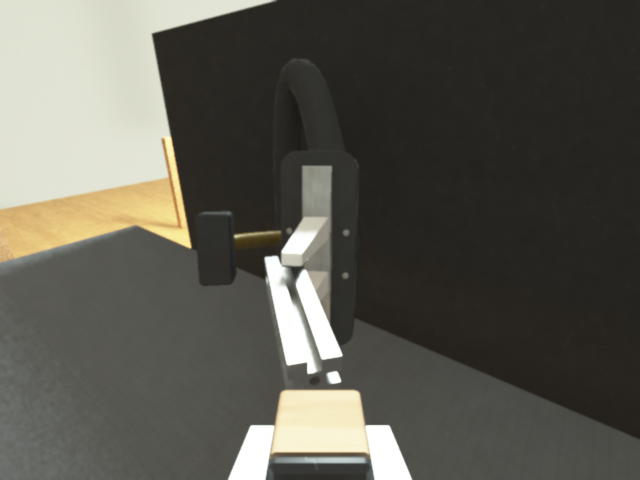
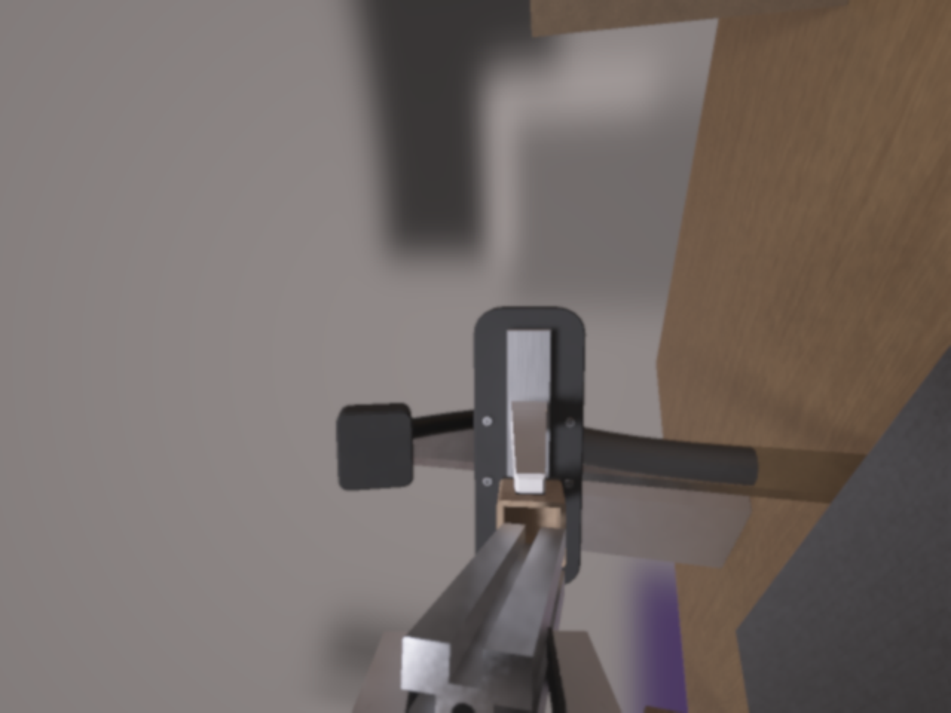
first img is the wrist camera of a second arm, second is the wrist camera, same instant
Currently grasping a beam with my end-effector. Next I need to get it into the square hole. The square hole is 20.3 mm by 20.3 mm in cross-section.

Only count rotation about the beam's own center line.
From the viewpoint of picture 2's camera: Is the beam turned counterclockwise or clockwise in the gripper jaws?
Clockwise
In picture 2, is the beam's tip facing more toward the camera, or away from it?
Away
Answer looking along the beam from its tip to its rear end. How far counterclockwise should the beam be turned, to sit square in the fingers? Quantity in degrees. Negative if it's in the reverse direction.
-3
